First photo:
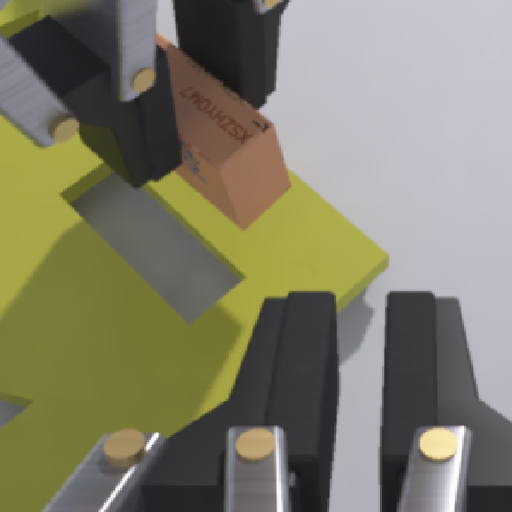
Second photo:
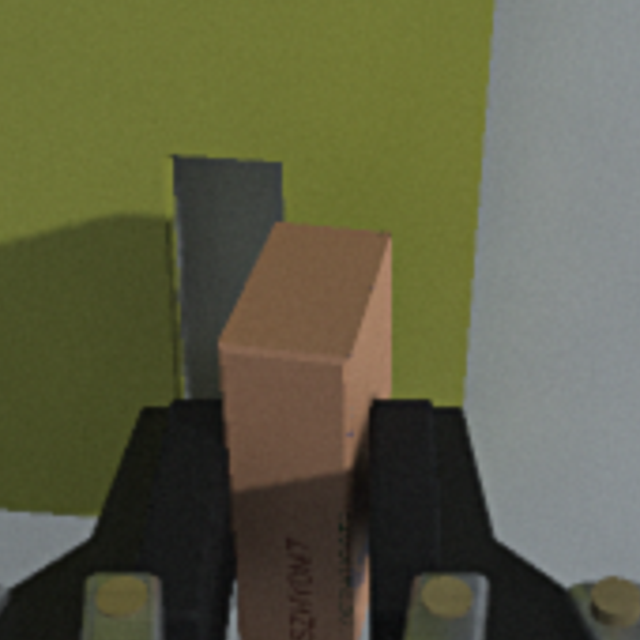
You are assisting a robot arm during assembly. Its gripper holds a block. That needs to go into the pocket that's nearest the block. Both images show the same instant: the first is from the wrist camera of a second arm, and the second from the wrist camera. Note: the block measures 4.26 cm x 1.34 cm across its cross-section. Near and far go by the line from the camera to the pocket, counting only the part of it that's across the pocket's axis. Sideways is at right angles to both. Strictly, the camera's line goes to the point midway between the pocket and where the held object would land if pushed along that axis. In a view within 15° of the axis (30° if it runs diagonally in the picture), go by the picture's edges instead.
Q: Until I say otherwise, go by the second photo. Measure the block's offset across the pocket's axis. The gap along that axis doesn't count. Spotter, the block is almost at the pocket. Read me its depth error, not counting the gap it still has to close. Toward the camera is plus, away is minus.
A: +4.0 mm

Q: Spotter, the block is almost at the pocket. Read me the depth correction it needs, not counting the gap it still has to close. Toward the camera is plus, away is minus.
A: -4.0 mm

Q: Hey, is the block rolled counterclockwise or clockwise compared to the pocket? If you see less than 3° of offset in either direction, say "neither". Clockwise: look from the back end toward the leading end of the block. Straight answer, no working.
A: neither

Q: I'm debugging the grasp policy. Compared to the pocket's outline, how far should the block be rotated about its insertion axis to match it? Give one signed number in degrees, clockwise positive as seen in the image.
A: 1.7°

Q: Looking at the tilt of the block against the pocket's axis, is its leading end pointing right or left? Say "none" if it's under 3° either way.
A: Right

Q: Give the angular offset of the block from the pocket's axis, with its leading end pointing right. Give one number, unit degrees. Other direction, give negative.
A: +5.4

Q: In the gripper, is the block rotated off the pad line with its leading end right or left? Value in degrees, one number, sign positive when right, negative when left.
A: +10.3
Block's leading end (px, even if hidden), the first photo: (198, 150)
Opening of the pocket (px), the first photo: (150, 234)
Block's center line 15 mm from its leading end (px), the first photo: (181, 112)
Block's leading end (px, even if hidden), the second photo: (337, 374)
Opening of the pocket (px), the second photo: (226, 306)
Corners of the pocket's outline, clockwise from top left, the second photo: (161, 154), (283, 162), (284, 441), (177, 433)
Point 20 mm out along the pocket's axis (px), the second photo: (196, 401)
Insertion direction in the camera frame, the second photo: [0.08, -0.49, 0.87]
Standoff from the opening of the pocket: 13.9 mm
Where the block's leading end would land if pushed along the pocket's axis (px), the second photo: (348, 309)
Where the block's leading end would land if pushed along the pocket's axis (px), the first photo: (206, 186)

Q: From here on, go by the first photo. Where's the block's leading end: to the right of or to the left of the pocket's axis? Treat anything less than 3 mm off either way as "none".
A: Right

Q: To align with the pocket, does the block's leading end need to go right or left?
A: Left

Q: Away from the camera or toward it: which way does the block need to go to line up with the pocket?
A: toward

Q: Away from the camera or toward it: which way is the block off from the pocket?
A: away

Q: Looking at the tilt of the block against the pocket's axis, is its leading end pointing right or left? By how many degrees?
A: 5.0° right

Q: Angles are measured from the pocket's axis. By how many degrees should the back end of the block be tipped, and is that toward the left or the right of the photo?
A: 5.0°, toward the right.
